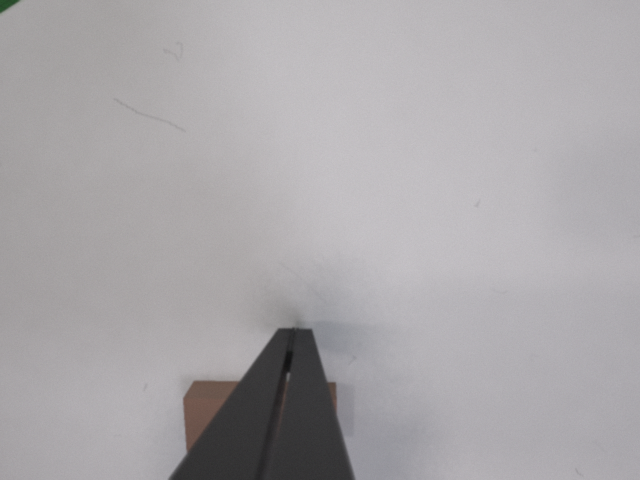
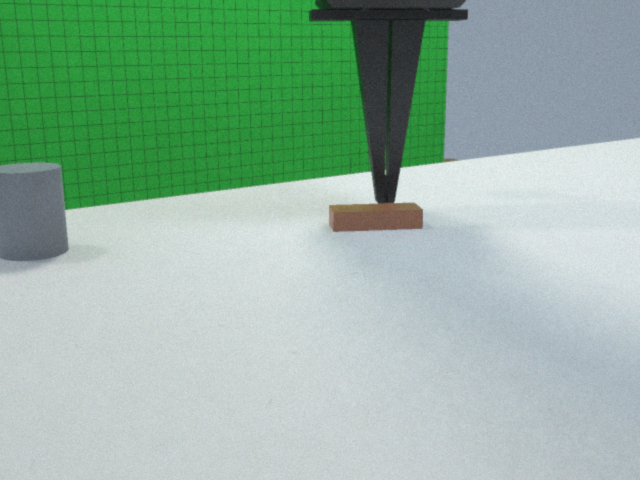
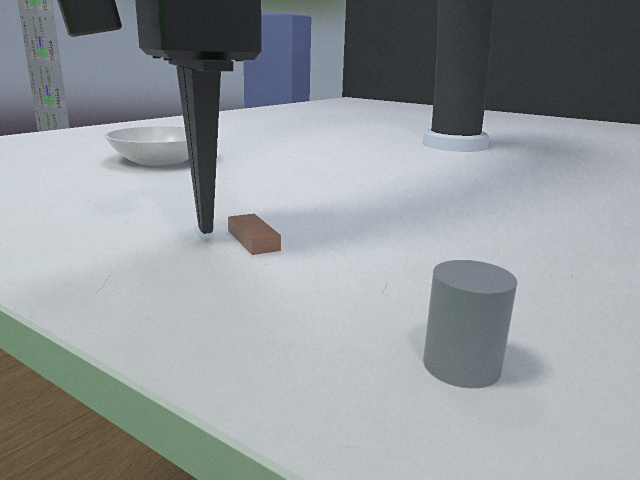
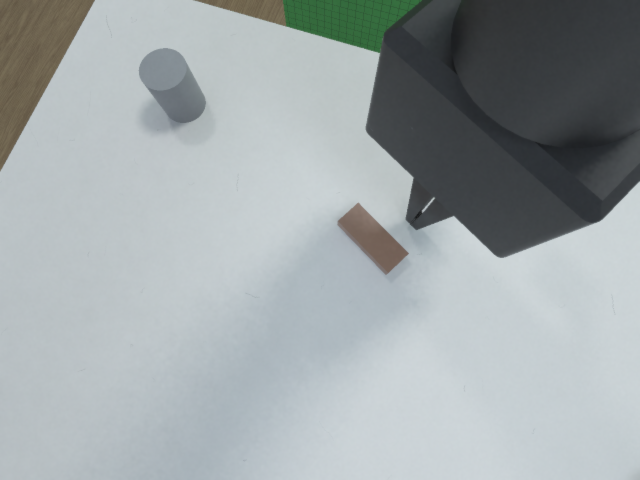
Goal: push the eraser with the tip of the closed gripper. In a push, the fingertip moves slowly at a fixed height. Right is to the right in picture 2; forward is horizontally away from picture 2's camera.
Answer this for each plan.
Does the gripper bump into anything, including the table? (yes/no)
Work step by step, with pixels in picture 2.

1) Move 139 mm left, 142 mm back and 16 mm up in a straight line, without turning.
Path of the gripper's tip: (384, 203) to (87, 236)
Height above the table: 7 mm to 23 mm
After 27 mm, a finger hits the eraser at (347, 204).
Answer: yes
